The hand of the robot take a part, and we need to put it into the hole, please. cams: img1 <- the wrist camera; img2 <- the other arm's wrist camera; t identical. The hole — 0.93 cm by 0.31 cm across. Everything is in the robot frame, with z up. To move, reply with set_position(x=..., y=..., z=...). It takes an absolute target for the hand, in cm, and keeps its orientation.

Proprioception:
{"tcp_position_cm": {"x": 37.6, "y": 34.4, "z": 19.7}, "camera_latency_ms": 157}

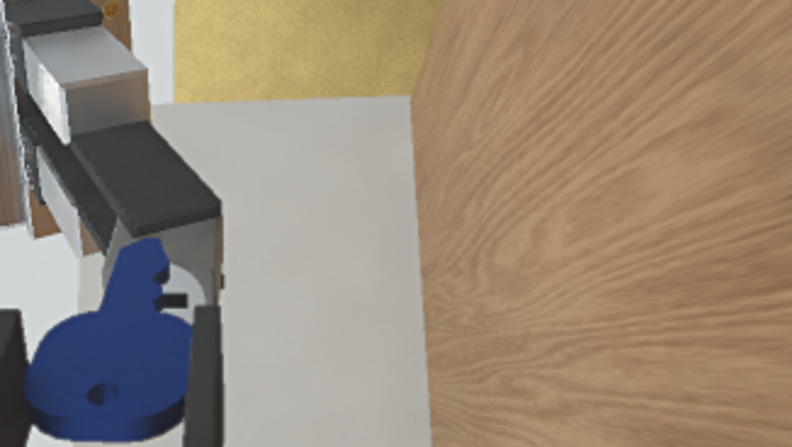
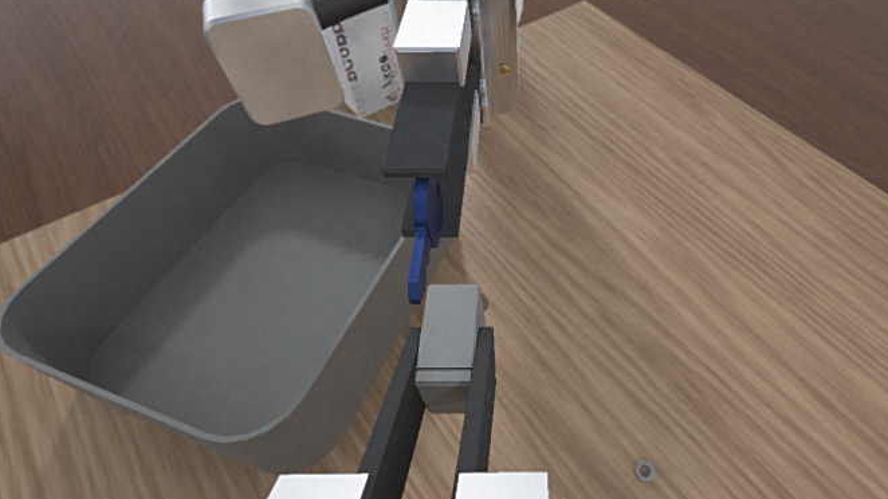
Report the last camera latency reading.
157 ms
